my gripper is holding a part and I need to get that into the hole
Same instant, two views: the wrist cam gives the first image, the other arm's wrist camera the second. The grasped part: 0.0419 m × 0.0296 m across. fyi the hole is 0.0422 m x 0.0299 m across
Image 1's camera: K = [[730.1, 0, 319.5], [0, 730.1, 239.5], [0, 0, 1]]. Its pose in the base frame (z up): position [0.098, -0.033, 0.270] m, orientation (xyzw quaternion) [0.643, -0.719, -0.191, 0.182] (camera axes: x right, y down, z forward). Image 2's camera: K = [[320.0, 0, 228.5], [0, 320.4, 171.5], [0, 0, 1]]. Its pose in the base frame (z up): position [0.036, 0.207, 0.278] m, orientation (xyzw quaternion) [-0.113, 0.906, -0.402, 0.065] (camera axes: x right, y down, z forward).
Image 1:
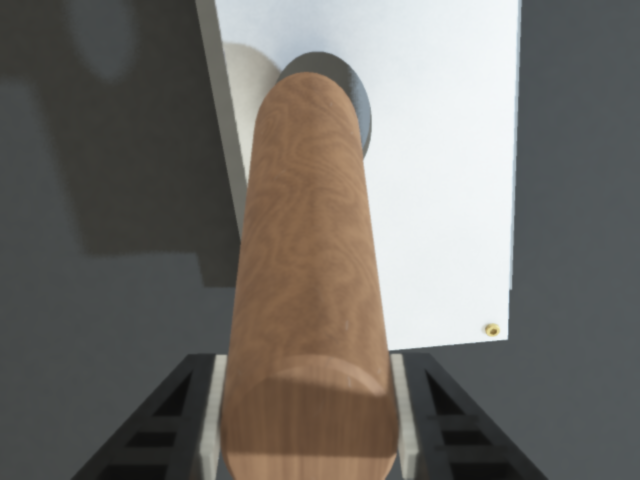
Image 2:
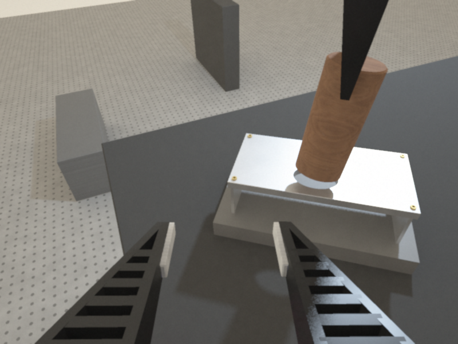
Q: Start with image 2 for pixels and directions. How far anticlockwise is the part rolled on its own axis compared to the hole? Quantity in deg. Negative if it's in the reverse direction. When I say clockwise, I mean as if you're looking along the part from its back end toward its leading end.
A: -6
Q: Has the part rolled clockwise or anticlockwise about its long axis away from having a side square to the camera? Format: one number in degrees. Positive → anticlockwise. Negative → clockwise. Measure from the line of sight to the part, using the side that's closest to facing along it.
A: 3
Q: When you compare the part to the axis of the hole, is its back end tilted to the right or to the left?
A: right
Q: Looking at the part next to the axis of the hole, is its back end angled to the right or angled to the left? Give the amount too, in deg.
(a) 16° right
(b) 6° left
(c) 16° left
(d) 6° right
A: d
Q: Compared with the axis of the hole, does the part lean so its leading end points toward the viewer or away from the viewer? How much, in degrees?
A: 0°
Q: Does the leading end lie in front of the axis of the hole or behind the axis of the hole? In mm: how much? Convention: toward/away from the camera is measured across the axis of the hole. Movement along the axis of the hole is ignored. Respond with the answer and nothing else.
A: 4.3 mm in front
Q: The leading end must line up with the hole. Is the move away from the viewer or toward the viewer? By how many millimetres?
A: 4.3 mm away
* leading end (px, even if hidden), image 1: [306, 140]
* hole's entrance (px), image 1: [321, 122]
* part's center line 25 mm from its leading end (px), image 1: [307, 189]
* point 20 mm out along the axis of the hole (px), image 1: [322, 149]
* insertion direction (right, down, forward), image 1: [-0.02, -0.51, 0.86]
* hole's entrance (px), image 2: [315, 177]
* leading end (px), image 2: [317, 170]
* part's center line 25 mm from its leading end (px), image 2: [325, 149]
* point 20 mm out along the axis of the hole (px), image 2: [318, 161]
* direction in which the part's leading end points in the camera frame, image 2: [-0.07, 0.72, 0.69]
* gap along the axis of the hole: 12.4 mm
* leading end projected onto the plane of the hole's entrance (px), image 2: [315, 180]
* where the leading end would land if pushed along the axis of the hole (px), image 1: [306, 124]
